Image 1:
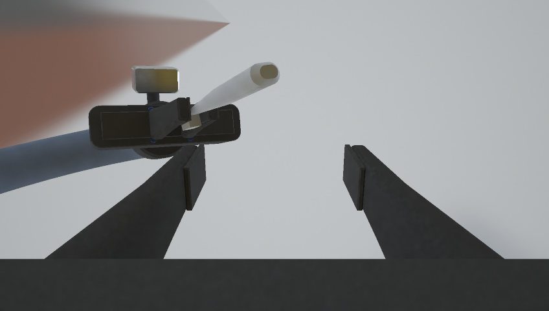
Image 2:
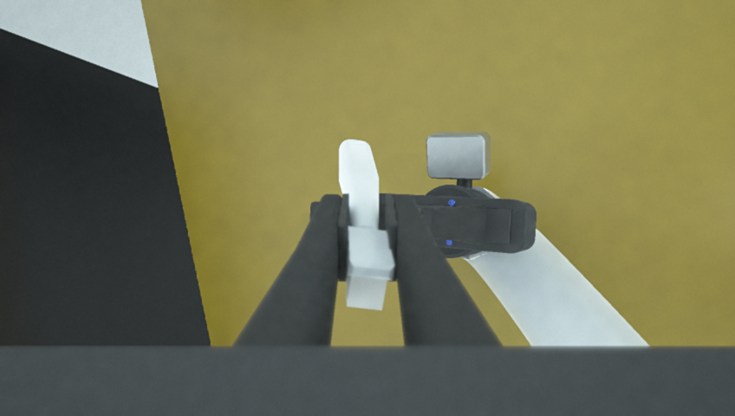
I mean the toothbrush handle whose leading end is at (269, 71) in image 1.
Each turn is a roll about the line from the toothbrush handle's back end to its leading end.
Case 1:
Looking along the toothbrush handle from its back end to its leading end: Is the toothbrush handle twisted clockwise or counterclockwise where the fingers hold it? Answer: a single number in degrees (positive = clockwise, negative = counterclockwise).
9
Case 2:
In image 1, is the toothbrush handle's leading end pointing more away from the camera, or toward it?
toward
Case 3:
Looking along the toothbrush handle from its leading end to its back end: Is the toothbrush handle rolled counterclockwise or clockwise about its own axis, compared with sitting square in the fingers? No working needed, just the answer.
counterclockwise
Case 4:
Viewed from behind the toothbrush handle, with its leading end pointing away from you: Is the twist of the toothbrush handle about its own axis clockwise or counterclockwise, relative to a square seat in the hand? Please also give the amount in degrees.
9° clockwise
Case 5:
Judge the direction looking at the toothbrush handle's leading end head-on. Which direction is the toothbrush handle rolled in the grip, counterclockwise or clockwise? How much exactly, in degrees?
9° counterclockwise
